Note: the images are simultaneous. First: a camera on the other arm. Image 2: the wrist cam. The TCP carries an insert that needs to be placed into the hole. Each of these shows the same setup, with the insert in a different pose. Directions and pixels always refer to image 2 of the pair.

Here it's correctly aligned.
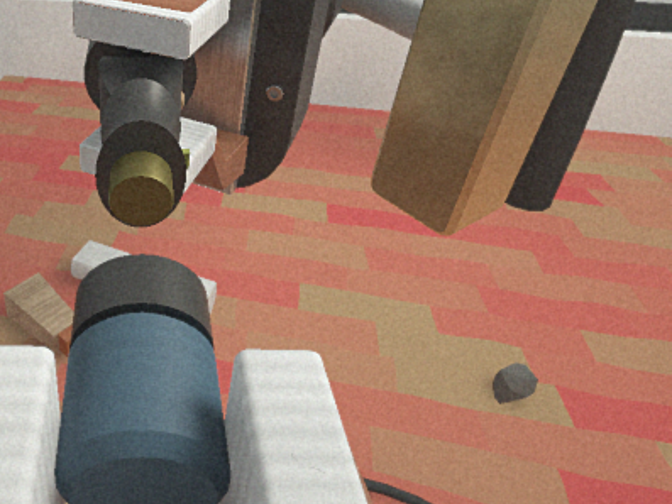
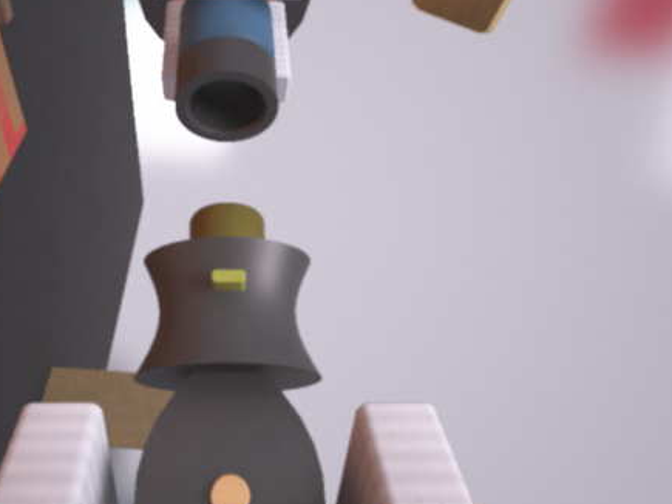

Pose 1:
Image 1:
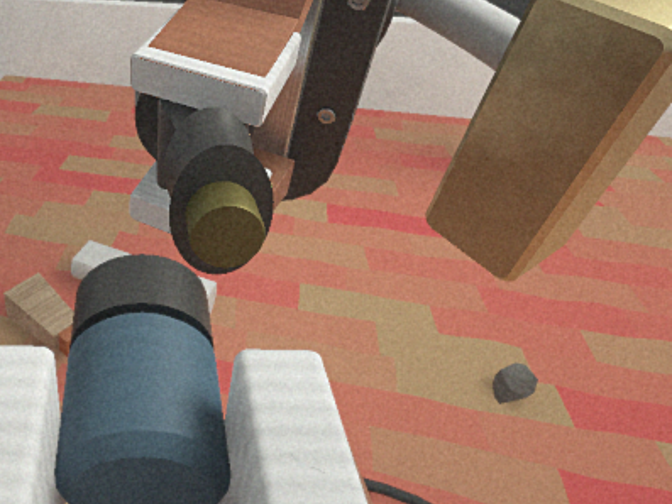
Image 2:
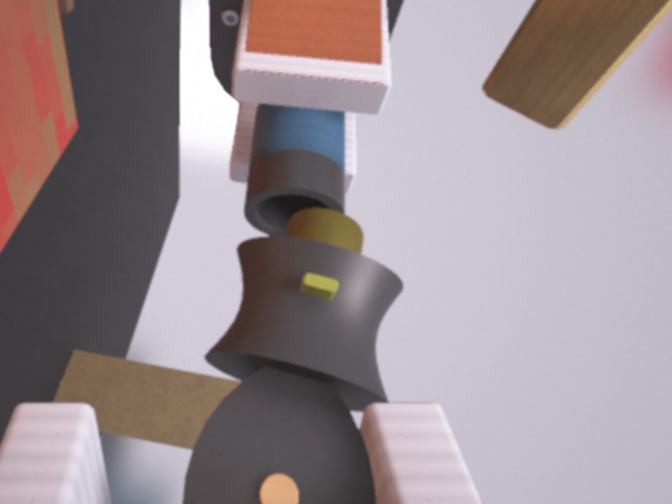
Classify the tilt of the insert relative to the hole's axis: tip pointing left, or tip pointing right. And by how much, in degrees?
9° right

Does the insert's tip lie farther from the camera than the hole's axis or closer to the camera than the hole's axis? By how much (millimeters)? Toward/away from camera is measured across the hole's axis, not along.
11.6 mm closer

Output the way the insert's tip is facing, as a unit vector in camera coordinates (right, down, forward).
[0.27, -0.82, 0.51]

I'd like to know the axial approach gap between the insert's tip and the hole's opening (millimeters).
8.8

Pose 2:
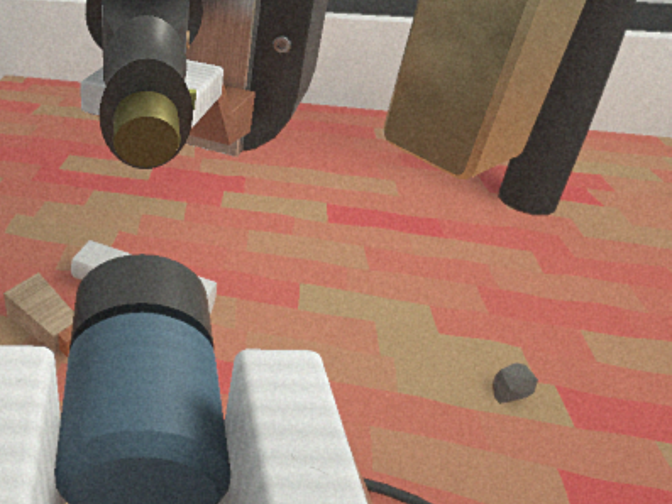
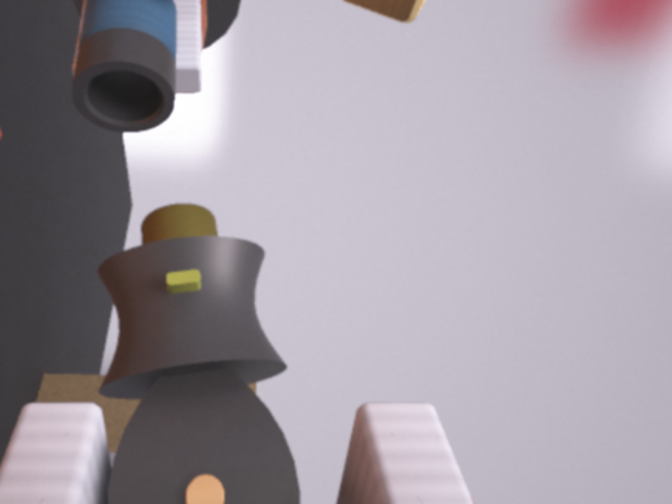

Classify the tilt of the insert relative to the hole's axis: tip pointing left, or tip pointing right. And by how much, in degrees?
6° left

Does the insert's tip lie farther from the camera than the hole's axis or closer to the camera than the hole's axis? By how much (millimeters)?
2.1 mm closer

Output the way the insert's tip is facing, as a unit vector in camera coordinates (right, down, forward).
[-0.13, -0.85, 0.52]

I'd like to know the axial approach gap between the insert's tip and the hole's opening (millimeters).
24.5

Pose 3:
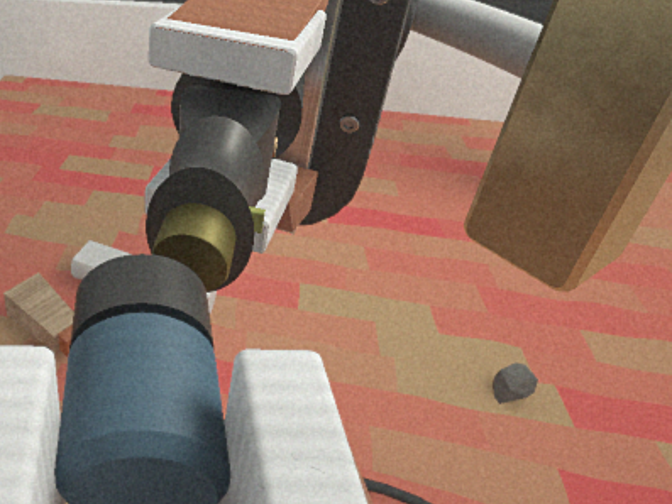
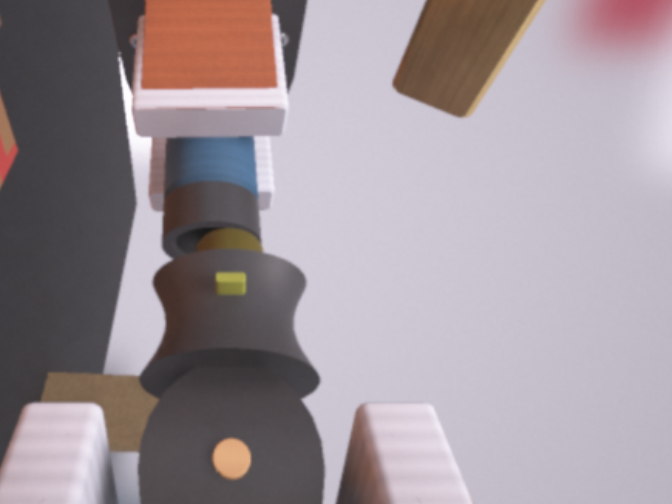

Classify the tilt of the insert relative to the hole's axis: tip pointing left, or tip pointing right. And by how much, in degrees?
2° right

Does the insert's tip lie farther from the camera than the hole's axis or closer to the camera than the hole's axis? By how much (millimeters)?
6.4 mm closer

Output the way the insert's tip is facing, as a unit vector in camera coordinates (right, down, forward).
[0.00, -0.68, 0.73]

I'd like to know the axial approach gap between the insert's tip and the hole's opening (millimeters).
4.2
